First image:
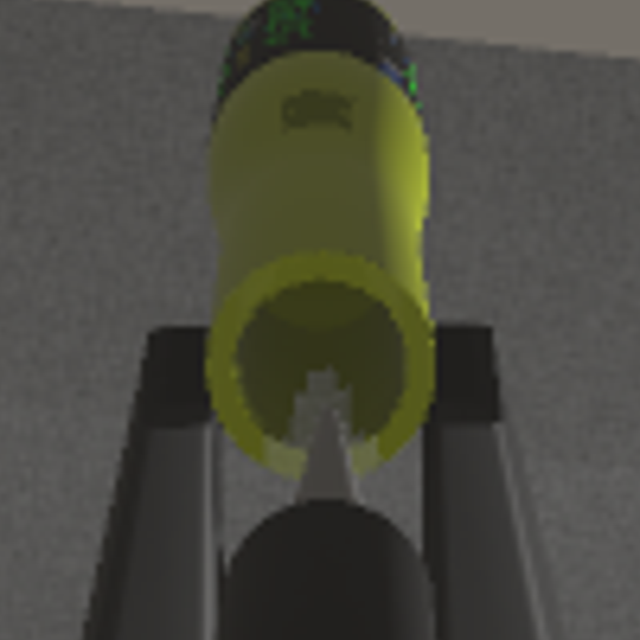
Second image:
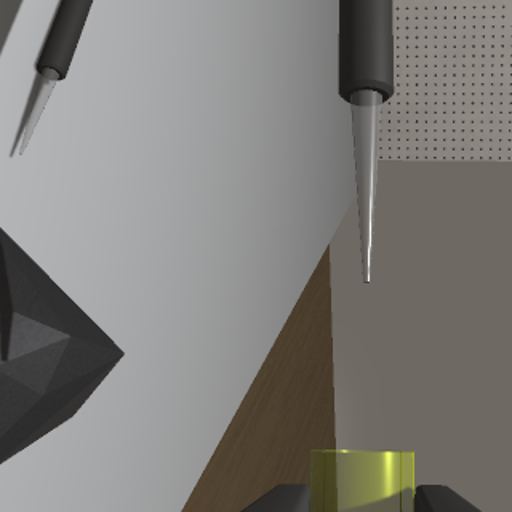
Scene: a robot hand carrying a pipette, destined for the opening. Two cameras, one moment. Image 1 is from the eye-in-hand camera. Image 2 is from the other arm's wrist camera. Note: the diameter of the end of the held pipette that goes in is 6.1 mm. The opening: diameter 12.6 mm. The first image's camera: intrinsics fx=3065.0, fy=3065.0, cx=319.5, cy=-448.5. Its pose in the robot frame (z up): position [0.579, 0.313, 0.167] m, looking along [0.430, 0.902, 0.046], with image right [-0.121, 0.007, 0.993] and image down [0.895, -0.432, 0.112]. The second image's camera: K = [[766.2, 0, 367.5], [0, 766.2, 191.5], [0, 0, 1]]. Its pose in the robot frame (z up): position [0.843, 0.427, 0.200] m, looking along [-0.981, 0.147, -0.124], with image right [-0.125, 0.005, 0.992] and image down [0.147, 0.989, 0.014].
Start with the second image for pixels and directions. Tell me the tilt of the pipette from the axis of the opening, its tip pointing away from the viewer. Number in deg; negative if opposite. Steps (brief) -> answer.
Tip at [366, 282]
50 mm back along its center line: [365, 34]
If it were straight, that would be at [368, 32]
The difference has a component of 1.9 px away from the viewer
At about 2.51 px/mm, that's 1.9 / 2.51 = 0.8 mm
Its rear end leans asin(0.8 / 50) = 1° that way, so its tip points toward the viewer
=> -1
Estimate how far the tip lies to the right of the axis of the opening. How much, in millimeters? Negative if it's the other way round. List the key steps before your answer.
Tip at [366, 282], opening at [362, 451]
Gap along the axis ≈ 28.5 mm
Pushed straight in, it lands at [365, 450]
Its miss has a component of 2.5 px to the right
Scale that way ≈ 6.07 px/mm
Offset = 2.5 / 6.07 = 0.4 mm
=> 0.4
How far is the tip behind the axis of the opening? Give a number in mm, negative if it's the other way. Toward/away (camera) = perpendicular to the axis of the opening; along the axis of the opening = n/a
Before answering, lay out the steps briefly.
The second image: tip at [366, 282], opening at [362, 451]
The first image: tip at [329, 415], opening at [321, 366]
Let g be the gap along the axis, d the offset away from the second image's camera, and s the offset to the right in the second image
s ≈ 0.4 mm
In the second image it looks 28.5 mm out along the axis: 1.0 g + 0.02 d = 28.5
In the first image it looks 3.0 mm out along the axis: 0.25 g - 0.97 d + 0.01 s = 3.0
Solving: g = 28.4 mm, d = 4.2 mm
=> 4.2
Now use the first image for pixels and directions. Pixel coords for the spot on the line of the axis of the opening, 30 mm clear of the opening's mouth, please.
[323, 490]
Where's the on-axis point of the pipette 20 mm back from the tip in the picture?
[327, 507]
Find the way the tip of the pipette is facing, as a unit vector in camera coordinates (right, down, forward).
[0.01, 0.02, 1.00]
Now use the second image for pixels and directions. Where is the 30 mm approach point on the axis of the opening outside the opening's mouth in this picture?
[364, 268]
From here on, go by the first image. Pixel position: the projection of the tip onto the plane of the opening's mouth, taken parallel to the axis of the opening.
[326, 307]
